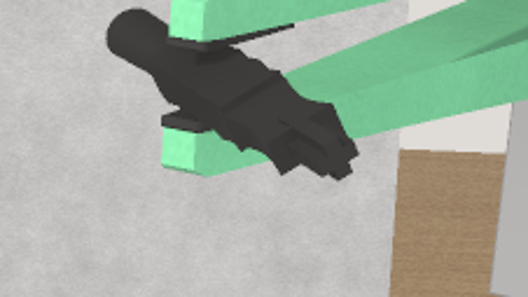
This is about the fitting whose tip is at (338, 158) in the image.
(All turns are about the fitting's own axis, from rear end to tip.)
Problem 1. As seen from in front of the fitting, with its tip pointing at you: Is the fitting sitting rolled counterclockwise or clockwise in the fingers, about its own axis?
Counterclockwise
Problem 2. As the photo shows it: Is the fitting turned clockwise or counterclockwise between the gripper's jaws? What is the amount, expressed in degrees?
Counterclockwise, 30 degrees
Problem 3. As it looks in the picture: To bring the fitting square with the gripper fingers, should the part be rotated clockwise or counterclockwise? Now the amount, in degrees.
Clockwise, 30 degrees
